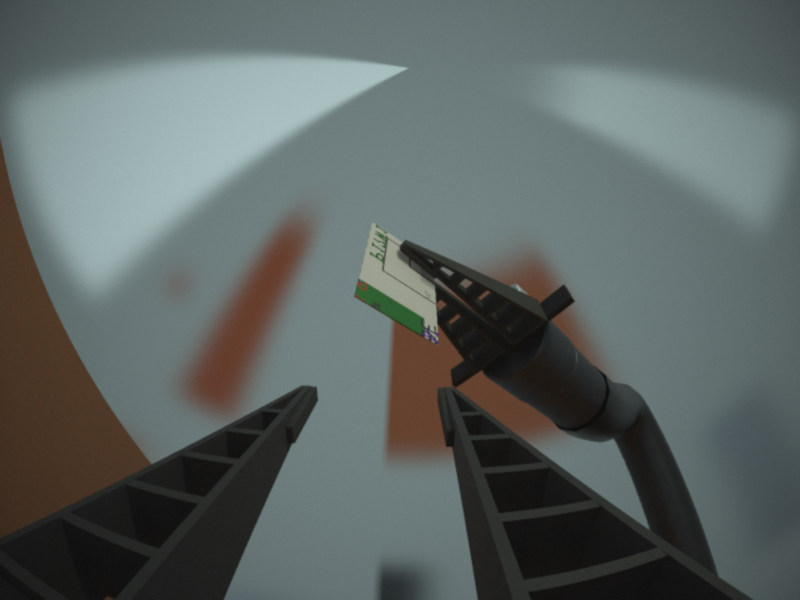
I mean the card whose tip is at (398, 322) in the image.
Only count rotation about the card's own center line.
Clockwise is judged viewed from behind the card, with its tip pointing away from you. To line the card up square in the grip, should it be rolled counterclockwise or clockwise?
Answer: counterclockwise
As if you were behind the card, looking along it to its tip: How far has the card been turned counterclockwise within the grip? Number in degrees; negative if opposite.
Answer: -4.7
